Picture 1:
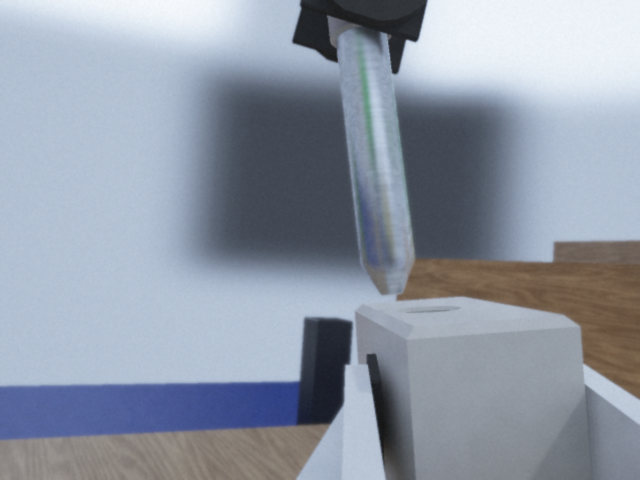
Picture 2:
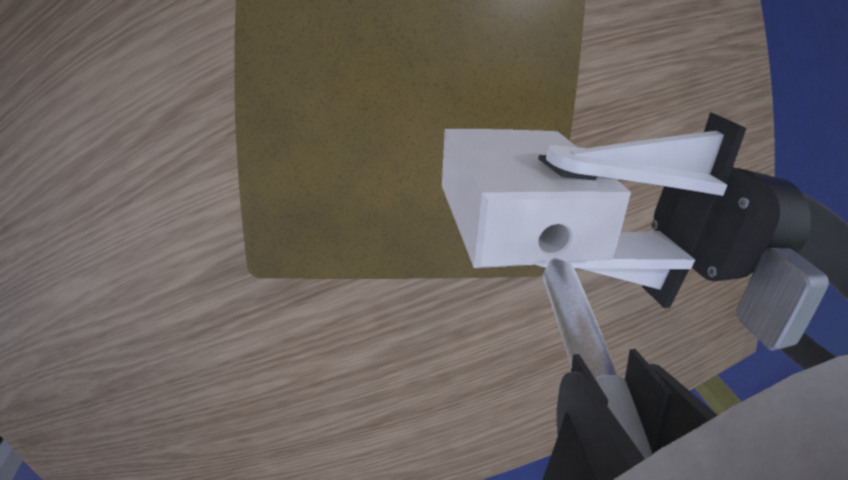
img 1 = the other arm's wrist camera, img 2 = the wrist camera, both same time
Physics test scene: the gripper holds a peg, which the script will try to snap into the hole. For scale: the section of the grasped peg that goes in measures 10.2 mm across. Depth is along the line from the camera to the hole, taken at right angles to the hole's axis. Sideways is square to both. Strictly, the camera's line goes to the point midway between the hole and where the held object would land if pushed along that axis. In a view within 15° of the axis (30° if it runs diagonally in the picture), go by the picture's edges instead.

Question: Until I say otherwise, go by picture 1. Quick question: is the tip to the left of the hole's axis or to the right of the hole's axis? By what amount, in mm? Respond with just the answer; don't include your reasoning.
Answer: Left, 6.4 mm

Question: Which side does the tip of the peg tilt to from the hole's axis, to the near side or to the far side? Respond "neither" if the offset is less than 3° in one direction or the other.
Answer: Near side

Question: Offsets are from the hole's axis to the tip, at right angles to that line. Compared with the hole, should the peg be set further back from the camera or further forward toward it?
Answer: Further back
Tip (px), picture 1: (391, 294)
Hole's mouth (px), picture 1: (427, 309)
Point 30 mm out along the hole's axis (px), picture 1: (417, 149)
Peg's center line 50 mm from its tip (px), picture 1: (361, 43)
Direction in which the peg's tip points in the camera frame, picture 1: [0.10, 0.98, -0.16]
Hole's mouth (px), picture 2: (555, 240)
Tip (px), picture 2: (554, 263)
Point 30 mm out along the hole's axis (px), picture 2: (595, 299)
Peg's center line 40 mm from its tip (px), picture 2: (589, 356)
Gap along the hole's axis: 3.2 mm
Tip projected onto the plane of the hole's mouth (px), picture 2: (550, 257)
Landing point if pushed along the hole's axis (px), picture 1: (393, 311)
